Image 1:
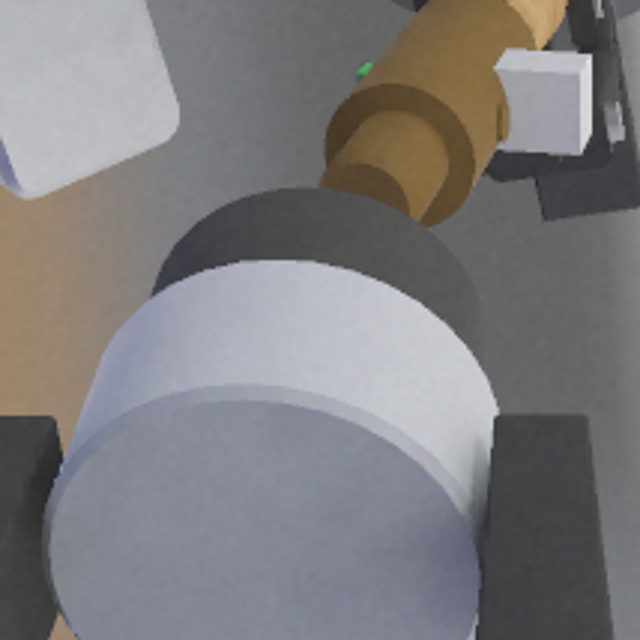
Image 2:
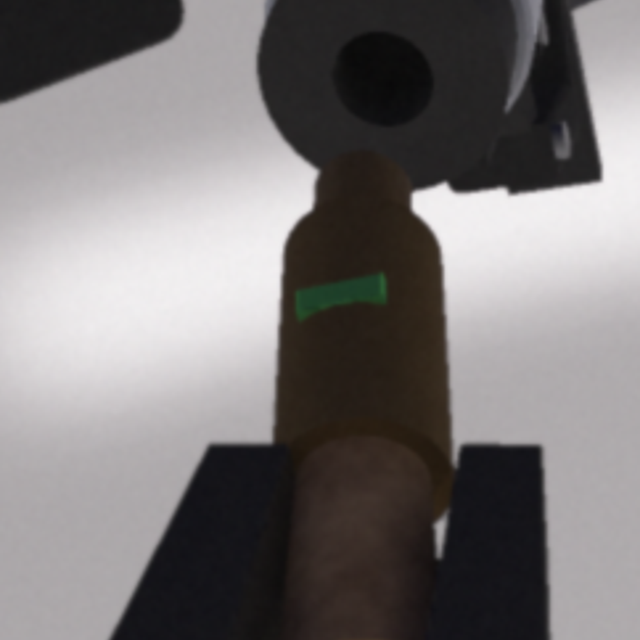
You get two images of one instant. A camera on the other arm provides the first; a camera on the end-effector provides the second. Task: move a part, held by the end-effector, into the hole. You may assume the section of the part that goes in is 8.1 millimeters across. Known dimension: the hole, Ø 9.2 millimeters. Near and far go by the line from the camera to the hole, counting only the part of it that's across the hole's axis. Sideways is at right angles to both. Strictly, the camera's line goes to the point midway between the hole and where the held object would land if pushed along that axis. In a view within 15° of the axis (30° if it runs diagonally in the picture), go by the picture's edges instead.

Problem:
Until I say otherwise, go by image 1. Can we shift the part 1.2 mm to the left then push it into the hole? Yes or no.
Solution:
No. Swing the part's rear end 10.8° to the left and 3.2° nearer to the camera, pivoting on its tip. Then make that move, and push it straight in.
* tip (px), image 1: (364, 207)
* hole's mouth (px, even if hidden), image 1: (319, 337)
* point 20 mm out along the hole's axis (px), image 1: (350, 196)
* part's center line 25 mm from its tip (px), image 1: (443, 96)
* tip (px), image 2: (363, 186)
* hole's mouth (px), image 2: (383, 79)
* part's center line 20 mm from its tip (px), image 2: (363, 340)
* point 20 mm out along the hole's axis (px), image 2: (350, 177)
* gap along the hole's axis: 19.7 mm
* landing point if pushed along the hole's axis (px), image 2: (394, 89)
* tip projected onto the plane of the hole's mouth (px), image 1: (335, 347)
